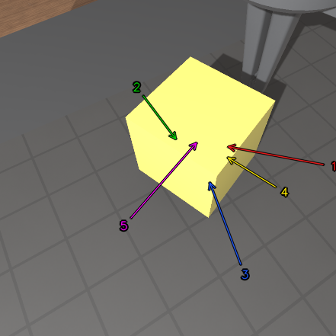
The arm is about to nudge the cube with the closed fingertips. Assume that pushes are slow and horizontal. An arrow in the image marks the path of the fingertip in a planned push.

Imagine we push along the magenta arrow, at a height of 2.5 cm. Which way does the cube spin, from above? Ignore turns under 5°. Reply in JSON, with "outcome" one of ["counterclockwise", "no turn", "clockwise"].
{"outcome": "no turn"}
